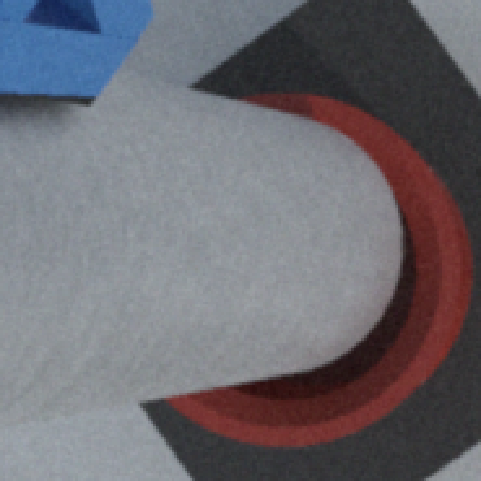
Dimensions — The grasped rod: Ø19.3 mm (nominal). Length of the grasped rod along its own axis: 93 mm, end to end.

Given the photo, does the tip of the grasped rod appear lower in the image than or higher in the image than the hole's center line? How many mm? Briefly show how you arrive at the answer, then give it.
Tip at (274, 244), hole at (282, 269)
Gap along the axis ≈ 7.4 mm
Pushed straight in, it lands at (284, 245)
Its miss has a component of 23.7 px toward the top of the picture
Scale that way ≈ 12.91 px/mm
Offset = 23.7 / 12.91 = 1.8 mm
Final answer: 1.8 mm higher

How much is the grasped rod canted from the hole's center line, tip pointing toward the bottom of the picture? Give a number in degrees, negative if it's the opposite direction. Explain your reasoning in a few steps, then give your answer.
Tip at (274, 244)
50 mm back along its center line: (60, 238)
If it were straight, that would be at (178, 231)
The difference has a component of 6.0 px toward the bottom of the picture
At about 18.33 px/mm, that's 6.0 / 18.33 = 0.3 mm
Its rear end leans asin(0.3 / 50) = 0° that way
Final answer: 0

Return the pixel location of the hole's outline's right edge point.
(415, 269)
